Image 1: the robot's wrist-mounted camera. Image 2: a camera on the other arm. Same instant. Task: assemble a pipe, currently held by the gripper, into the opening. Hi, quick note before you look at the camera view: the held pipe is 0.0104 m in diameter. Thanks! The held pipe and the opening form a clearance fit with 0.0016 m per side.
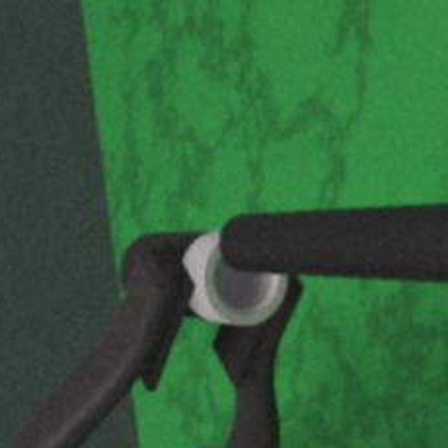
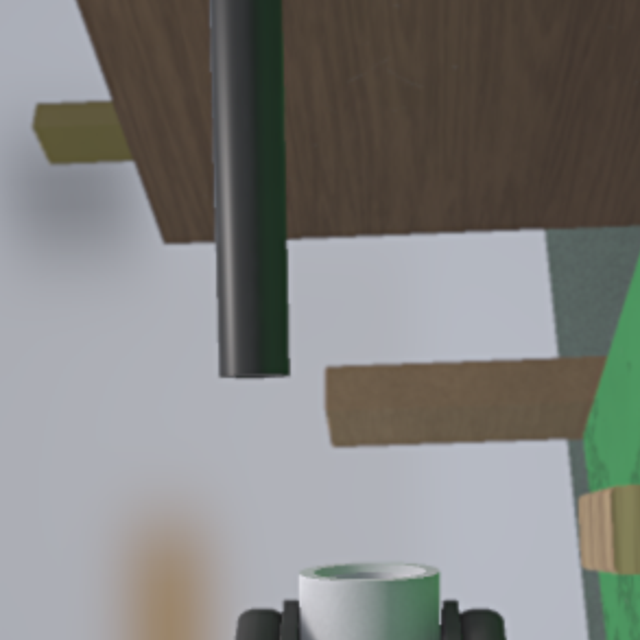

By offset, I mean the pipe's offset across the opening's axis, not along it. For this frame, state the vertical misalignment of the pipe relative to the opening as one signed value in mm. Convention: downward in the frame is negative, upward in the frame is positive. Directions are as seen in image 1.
+6.6 mm
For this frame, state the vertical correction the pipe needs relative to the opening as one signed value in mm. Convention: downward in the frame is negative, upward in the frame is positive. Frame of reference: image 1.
-6.6 mm
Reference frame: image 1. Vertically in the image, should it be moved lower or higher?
Lower
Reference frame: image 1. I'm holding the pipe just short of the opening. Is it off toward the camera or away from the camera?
It's off toward the camera.
